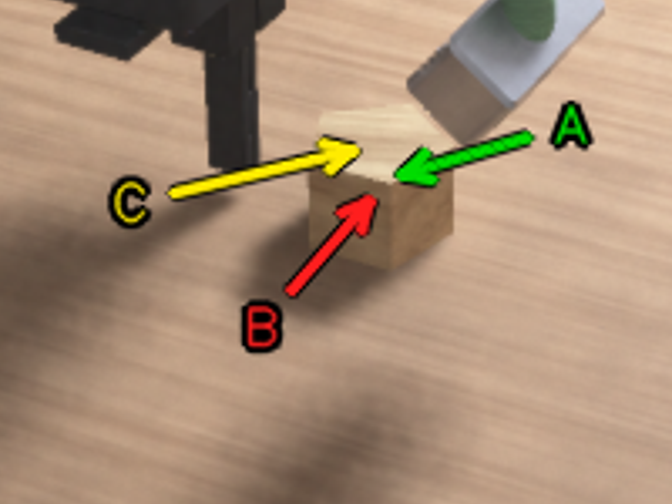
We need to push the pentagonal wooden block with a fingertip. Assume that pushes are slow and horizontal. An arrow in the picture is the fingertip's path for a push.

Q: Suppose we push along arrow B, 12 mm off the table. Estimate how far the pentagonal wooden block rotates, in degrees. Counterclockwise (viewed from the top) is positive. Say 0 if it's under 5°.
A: 0
